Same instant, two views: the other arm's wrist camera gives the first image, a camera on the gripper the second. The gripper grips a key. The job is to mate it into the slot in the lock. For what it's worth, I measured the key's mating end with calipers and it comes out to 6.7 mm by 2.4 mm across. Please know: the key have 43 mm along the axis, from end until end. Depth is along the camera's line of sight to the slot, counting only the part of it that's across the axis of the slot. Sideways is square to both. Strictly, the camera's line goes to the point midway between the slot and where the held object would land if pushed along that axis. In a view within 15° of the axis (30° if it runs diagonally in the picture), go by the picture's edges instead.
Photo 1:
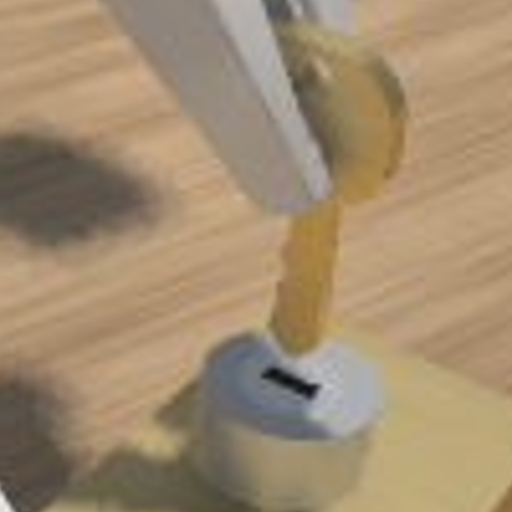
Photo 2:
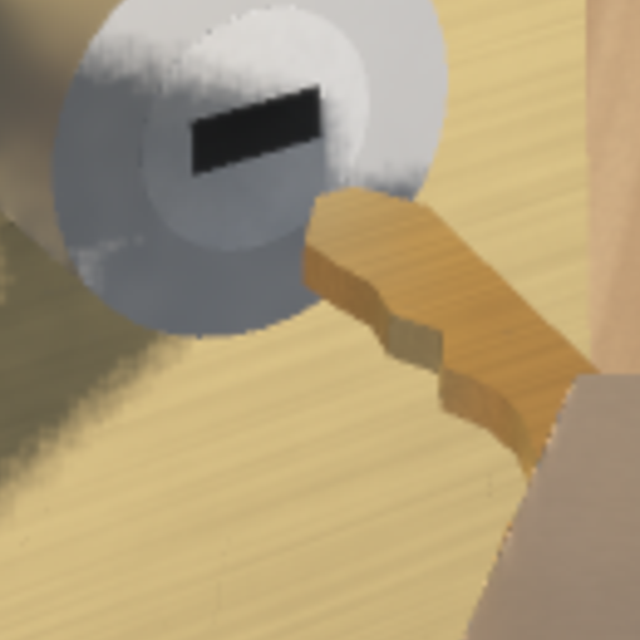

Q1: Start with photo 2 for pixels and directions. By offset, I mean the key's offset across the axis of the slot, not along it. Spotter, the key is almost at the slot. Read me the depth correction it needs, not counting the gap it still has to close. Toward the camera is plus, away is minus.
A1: +1.9 mm

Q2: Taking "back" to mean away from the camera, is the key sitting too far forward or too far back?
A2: too far back

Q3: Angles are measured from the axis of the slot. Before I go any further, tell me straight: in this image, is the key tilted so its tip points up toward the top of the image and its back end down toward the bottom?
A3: Yes

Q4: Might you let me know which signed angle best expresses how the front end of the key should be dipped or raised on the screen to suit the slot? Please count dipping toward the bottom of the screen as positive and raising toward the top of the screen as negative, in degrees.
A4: +5.8°

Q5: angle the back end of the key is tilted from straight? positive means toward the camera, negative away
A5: -5.8°

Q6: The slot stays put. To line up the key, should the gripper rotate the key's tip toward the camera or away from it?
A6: Rotate the tip 5.8° away from the camera.

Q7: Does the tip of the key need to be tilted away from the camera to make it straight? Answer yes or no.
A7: yes

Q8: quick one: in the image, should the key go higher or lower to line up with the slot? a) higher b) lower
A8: a

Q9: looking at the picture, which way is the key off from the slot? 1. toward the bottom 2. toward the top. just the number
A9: 1

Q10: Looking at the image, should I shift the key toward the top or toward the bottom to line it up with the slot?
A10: Shift it toward the top of the image.
